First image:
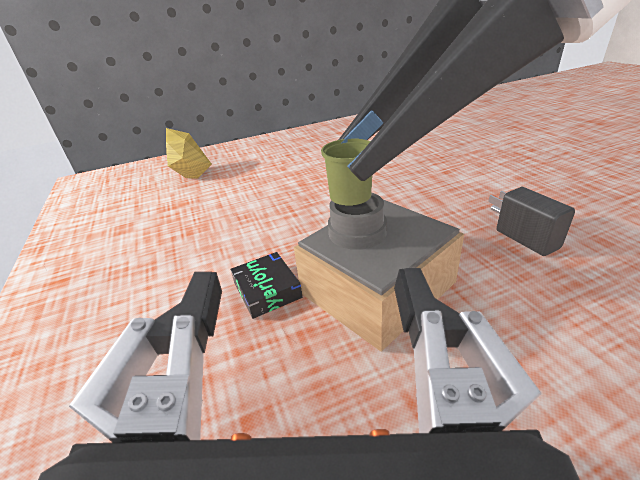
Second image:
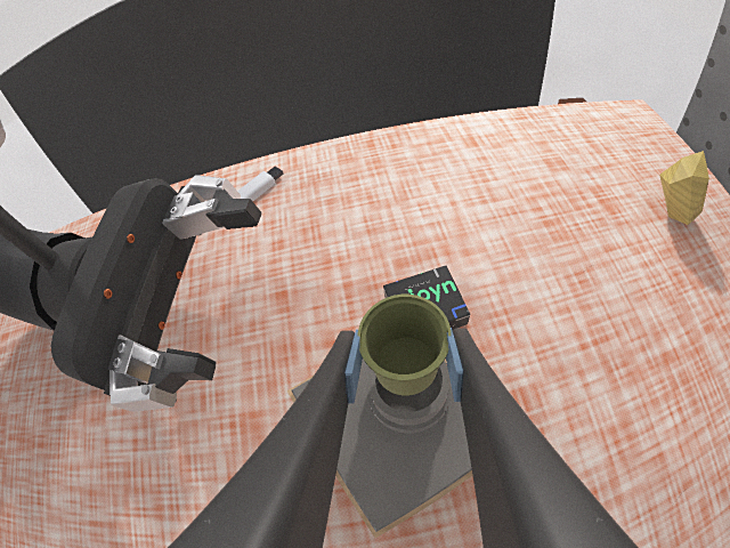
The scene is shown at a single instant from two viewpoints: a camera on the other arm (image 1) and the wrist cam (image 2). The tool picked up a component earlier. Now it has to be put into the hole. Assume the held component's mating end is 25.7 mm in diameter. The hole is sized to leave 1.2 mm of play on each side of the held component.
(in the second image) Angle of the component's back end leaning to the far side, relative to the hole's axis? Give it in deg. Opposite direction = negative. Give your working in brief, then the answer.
If it were straight, the component would be seen about 19° from end-on
It's seen about 19° from end-on
Its back end leans 19 - 19 = 0°
Answer: 0

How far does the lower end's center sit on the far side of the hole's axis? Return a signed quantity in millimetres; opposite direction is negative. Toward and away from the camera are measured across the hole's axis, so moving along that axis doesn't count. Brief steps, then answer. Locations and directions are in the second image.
The second image: lower end at (406,365), hole at (408,379)
The first image: lower end at (350,195), hole at (356,203)
Let g be the gap along the axis, d the offset away from the second image's camera, and s the offset to the right in the second image
s ≈ -0.8 mm
In the second image it looks 5.9 mm out along the axis: 0.3 g + 0.95 d + 0.01 s = 5.9
In the first image it looks 5.3 mm out along the axis: 0.87 g - 0.13 d + 0.47 s = 5.3
Solving: g = 7.1 mm, d = 4.0 mm
Answer: 4.0

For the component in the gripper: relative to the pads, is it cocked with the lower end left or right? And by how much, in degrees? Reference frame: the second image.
1° right

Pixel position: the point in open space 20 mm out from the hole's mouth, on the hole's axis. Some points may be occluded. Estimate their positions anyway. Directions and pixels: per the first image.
(355,174)

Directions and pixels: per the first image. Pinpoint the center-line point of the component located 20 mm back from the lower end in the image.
(349,164)

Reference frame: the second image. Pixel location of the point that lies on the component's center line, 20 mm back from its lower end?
(405,346)

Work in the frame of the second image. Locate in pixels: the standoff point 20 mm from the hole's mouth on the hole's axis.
(408,363)

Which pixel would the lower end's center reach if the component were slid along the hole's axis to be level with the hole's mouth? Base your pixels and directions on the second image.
(406,370)

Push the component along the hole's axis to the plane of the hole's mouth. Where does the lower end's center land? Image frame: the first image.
(350,205)
